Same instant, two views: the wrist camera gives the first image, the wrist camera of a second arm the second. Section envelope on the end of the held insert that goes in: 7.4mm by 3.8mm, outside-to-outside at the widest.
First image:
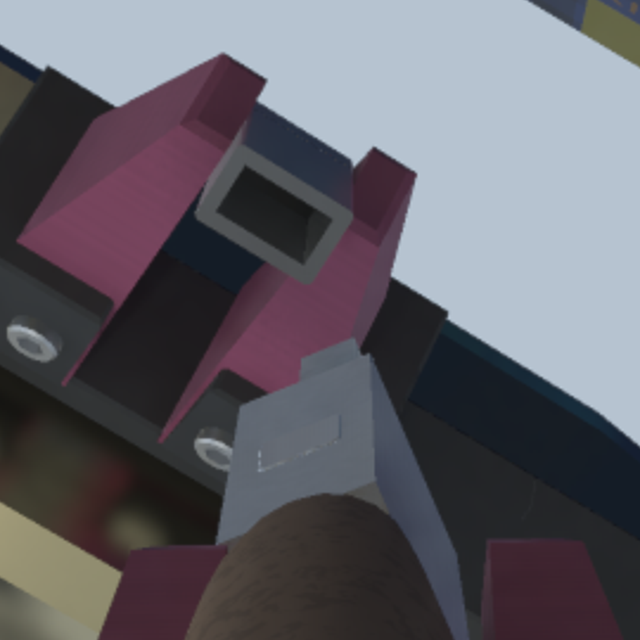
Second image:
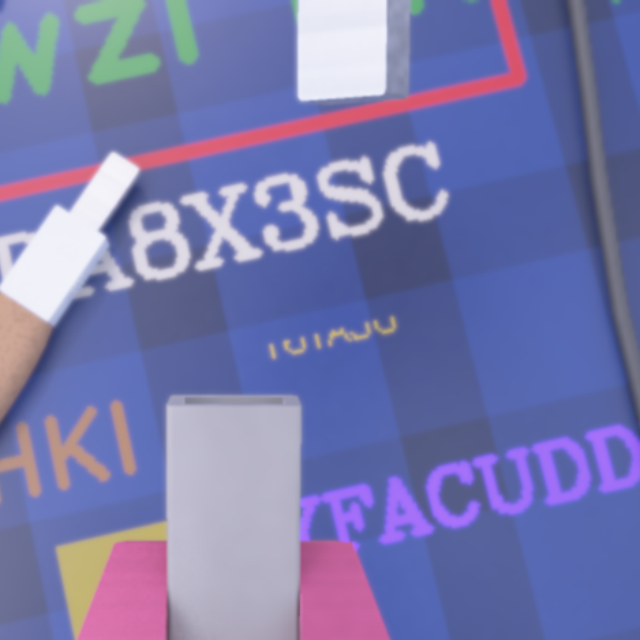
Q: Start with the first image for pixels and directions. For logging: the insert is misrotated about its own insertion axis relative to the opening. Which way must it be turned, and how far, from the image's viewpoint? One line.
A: counterclockwise 35.1 degrees
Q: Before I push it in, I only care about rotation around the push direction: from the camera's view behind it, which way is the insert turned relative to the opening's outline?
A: Clockwise
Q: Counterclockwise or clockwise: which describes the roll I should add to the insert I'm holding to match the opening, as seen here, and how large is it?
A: Counterclockwise, 35.1°.
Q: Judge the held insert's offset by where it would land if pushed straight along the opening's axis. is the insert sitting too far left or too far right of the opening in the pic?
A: too far right
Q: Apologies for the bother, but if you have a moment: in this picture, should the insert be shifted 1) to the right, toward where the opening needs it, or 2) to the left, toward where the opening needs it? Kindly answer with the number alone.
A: 2
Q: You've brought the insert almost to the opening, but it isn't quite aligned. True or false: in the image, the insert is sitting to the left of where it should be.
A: False
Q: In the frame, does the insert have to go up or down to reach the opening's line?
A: It has to go up in the frame.
